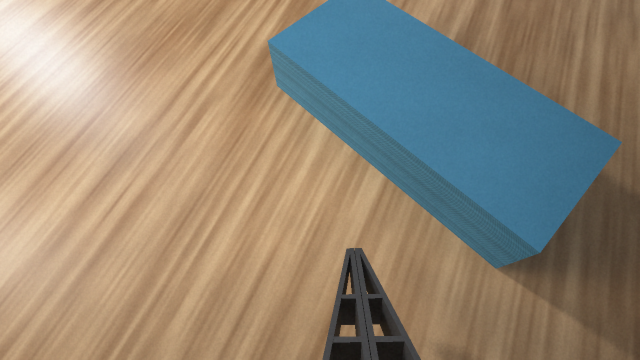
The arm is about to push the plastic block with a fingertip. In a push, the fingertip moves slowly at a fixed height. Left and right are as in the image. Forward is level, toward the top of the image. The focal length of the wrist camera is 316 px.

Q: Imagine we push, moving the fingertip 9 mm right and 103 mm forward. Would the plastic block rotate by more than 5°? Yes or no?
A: Yes
